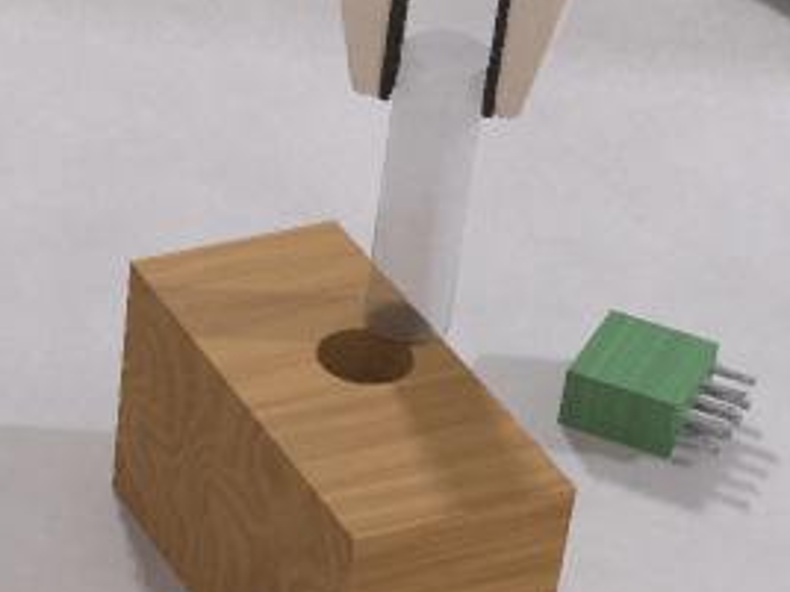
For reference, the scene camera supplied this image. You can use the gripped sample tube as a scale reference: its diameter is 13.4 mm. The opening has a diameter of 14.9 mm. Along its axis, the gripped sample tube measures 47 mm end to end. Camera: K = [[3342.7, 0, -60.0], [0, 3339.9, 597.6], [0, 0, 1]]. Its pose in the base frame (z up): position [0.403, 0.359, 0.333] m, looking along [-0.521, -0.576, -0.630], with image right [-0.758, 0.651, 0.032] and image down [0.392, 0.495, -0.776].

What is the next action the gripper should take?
Shift the gripped sample tube 5.5 mm left and 10.3 mm closer to the camera. Then push it straight in.
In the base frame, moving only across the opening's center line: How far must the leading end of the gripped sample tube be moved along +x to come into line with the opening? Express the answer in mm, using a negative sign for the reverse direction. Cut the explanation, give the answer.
11.4
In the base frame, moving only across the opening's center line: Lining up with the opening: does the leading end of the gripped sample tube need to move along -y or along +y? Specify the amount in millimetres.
+y, 2.2 mm
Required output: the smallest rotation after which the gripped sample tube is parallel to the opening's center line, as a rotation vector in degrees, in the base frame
[0, 0, 0]
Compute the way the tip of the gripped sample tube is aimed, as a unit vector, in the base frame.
[0.00, 0.00, -1.00]
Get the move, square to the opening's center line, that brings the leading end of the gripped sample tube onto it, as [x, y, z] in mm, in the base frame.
[11.4, 2.2, 0.0]
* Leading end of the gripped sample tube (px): (406, 322)
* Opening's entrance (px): (365, 356)
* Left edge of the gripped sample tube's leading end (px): (367, 317)
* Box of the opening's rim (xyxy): [316, 328, 414, 384]
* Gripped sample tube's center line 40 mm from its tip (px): (439, 96)
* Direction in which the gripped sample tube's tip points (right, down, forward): [-0.03, 0.78, 0.63]
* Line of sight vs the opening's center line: 56 deg
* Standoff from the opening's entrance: 0.1 mm
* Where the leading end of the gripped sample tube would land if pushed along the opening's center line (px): (406, 323)
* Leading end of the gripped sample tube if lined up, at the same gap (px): (365, 355)
